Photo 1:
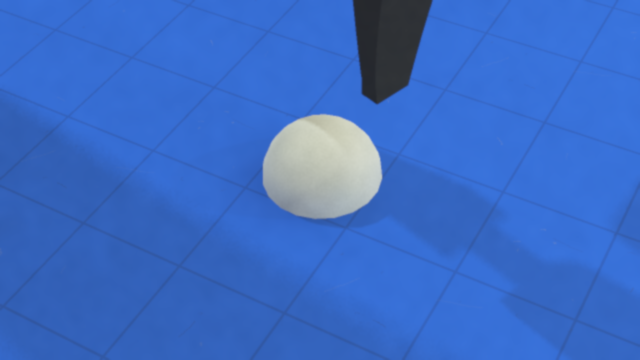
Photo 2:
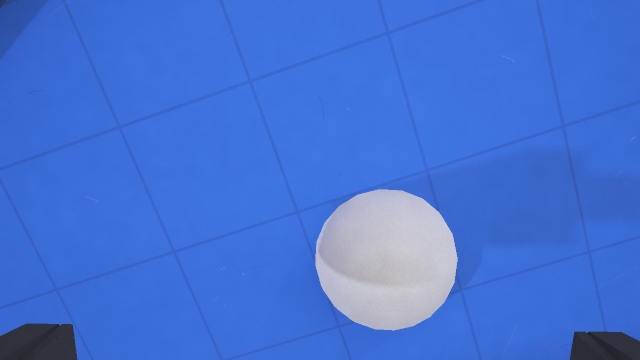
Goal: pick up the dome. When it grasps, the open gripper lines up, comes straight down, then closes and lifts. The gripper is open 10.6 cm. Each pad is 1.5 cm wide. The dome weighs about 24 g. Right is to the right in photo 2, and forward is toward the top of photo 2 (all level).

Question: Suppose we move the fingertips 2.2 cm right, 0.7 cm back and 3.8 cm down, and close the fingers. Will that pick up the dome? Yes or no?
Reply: No

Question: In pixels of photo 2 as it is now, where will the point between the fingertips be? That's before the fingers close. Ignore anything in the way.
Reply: (391, 299)
